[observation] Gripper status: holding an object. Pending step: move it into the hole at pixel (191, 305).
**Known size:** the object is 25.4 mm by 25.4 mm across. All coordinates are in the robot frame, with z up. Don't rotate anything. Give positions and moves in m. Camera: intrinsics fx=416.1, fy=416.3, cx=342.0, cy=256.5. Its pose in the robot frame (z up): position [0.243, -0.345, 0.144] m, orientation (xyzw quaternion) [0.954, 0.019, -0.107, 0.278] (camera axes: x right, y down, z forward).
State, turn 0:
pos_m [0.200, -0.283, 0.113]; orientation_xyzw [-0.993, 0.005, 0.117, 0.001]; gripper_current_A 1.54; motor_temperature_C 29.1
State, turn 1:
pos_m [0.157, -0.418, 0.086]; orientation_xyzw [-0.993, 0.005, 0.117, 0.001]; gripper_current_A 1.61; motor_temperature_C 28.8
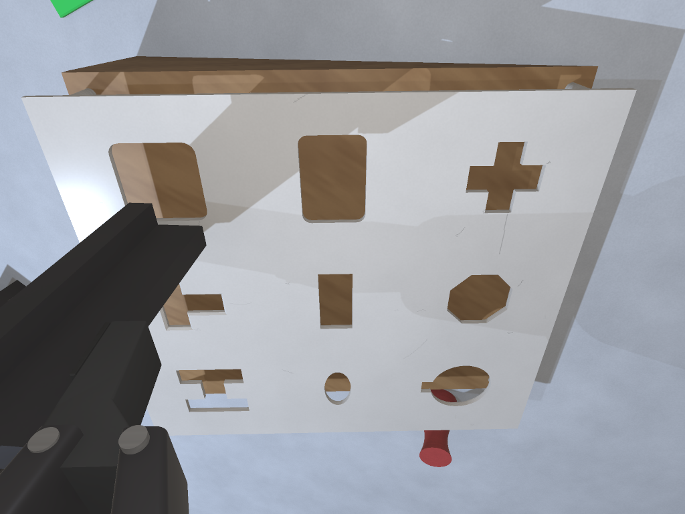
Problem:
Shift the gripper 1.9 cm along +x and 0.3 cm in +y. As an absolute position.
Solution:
[0.176, -0.415, 0.086]

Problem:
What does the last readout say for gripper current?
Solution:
1.61 A

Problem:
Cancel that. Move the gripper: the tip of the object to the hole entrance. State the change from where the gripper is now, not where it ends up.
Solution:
[-0.005, -0.040, -0.007]

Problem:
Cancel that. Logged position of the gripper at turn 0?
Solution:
[0.200, -0.283, 0.113]

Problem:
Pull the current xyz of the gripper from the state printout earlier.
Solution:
[0.157, -0.418, 0.086]
